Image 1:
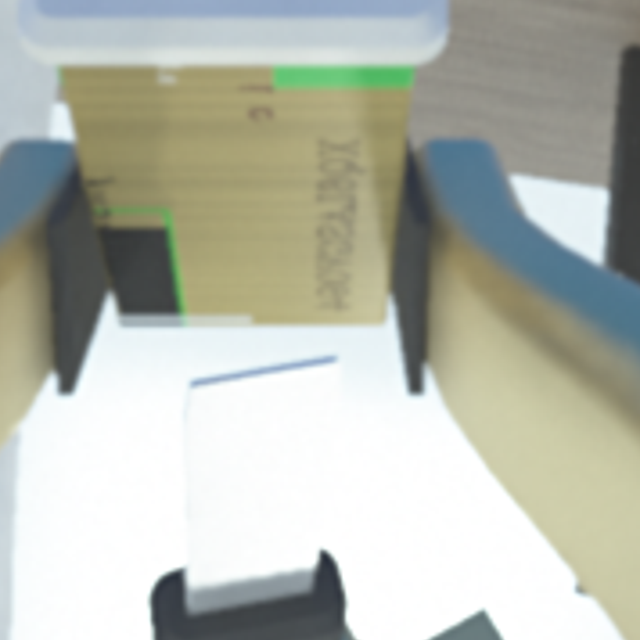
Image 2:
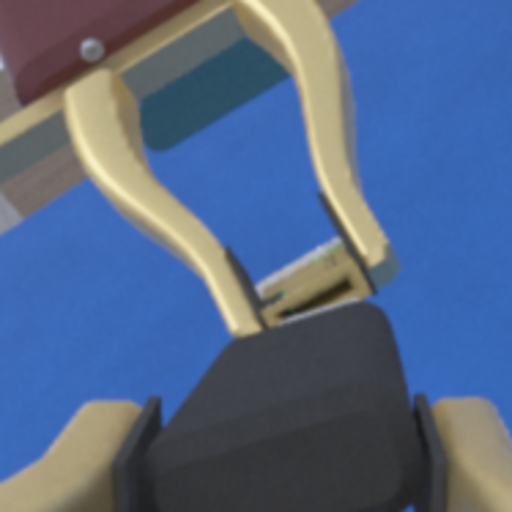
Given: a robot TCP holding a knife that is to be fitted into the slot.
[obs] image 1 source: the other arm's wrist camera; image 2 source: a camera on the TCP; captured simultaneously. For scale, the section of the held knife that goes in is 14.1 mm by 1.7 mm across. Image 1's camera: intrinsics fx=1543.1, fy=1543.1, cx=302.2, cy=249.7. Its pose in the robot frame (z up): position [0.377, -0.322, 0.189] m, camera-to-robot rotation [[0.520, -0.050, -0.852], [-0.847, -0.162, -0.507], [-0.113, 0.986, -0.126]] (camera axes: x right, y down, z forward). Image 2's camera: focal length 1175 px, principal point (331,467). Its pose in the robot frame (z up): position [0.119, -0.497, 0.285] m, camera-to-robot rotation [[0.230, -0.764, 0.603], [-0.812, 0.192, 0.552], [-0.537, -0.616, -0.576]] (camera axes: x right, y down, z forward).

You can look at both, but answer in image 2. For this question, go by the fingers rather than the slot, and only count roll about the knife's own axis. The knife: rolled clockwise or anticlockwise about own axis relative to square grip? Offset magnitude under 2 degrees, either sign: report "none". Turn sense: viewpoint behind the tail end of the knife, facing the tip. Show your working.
Across its tip, its midline runs from (287,321) to (356,299)
Square in the fingers, that would run from (285,310) to (357,310)
So it's rolled about 17° anticlockwise
Answer: anticlockwise

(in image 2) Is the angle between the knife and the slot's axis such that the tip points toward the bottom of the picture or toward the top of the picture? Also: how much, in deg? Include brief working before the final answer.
Tip at (321,310)
50 mm back along its center line: (310,353)
If it were straight, that would be at (337,361)
The difference has a component of 7.2 px toward the top of the picture
At about 7.32 px/mm, that's 7.2 / 7.32 = 1.0 mm
Its tail end leans asin(1.0 / 50) = 1° that way, so its tip points toward the bottom of the picture
Answer: 1 degree down

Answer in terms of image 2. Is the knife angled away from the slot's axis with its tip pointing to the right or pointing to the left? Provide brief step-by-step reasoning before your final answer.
Tip at (321,310)
50 mm back along its center line: (310,353)
If it were straight, that would be at (337,361)
The difference has a component of 26.7 px to the left
At about 7.4 px/mm, that's 26.7 / 7.4 = 3.6 mm
Its tail end leans asin(3.6 / 50) = 4° that way, so its tip points to the right
Answer: right

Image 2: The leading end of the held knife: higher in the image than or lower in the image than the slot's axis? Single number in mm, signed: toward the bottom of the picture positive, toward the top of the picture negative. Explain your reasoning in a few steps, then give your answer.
Tip at (321,310), slot at (317,303)
Gap along the axis ≈ 14.9 mm
Pushed straight in, it lands at (318,299)
Its miss has a component of 3.8 px toward the top of the picture
Scale that way ≈ 5.31 px/mm
Offset = 3.8 / 5.31 = 0.7 mm
Answer: -0.7

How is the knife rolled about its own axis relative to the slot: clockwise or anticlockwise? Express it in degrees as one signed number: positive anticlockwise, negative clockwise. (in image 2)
-12

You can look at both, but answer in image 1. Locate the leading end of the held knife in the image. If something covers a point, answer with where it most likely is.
(264,371)

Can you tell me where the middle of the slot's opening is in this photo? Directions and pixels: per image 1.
(253,283)

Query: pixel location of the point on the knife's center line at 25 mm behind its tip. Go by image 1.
(256,489)

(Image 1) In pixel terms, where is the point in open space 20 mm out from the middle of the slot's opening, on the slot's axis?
(259,390)

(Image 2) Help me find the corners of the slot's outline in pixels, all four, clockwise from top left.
(279,317), (348,277), (354,289), (286,329)

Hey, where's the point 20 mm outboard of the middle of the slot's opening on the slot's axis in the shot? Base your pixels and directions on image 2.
(321,318)

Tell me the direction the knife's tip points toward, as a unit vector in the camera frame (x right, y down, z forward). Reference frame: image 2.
[0.02, -0.25, 0.97]

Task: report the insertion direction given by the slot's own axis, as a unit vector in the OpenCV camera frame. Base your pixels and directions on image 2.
[-0.05, -0.26, 0.96]

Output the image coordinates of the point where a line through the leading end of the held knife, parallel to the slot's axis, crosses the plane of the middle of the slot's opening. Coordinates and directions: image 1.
(260,289)

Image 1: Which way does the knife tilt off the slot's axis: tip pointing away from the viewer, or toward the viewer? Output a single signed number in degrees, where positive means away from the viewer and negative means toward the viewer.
3
